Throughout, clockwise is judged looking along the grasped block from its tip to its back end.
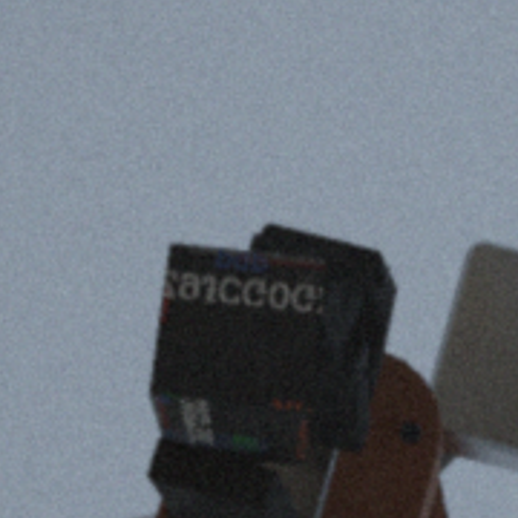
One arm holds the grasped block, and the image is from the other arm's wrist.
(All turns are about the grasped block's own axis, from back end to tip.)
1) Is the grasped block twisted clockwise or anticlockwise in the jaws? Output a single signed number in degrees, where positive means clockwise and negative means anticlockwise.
-11
